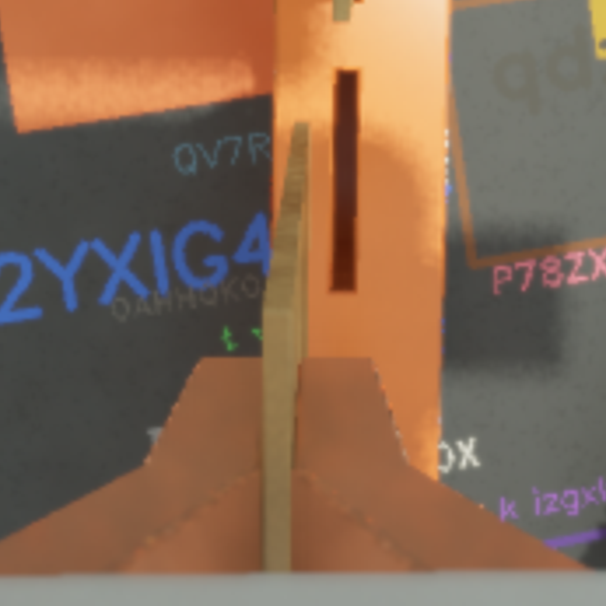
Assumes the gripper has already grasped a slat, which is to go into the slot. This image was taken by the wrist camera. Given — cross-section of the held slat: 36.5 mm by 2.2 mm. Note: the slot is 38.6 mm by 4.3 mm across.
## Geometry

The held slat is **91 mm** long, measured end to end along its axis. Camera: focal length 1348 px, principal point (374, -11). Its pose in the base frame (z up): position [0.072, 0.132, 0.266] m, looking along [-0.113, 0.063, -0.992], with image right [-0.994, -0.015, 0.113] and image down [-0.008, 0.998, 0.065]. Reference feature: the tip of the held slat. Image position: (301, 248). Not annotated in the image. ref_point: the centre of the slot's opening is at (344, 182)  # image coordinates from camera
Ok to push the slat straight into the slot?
No. Shift the slat 5.4 mm to the right and 1.6 mm toward the top of the picture. Then push it straight in.
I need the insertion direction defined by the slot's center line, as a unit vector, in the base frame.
[-0.11, 0.00, -0.99]
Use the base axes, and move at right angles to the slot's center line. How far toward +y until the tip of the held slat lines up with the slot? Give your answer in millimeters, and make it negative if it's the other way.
-1.6
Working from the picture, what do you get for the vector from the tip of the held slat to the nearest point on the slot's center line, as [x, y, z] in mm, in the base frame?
[-5.4, -1.6, 0.6]
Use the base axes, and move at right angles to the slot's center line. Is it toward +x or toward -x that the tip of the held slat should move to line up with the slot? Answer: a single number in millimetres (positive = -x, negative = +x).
5.4
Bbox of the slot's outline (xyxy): [329, 69, 359, 293]
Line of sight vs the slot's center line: 12°
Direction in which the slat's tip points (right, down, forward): [-0.03, -0.06, 1.00]
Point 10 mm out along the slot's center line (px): (343, 194)
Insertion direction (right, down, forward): [0.00, -0.06, 1.00]
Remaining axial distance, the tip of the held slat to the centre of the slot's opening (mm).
Can't tell exactly from nearly end-on: about 20 to 44 mm. A look from the side would help.
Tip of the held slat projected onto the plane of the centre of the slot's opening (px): (312, 191)
